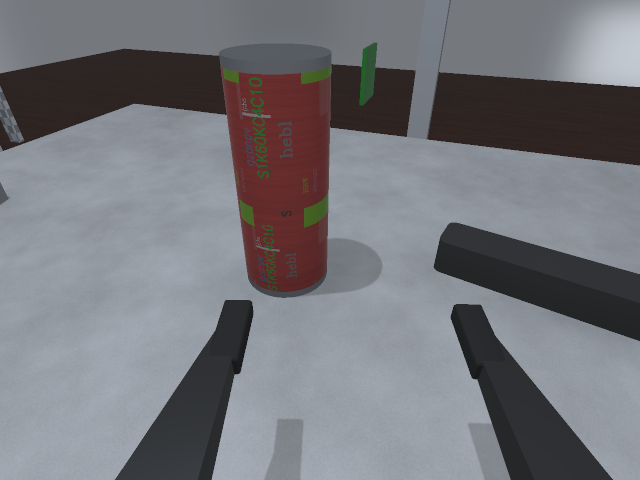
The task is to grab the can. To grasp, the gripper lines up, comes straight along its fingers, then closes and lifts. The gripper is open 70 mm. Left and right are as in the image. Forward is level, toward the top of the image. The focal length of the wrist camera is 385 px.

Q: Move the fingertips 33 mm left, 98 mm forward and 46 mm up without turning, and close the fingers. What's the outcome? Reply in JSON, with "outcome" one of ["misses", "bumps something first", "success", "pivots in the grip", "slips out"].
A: {"outcome": "success"}
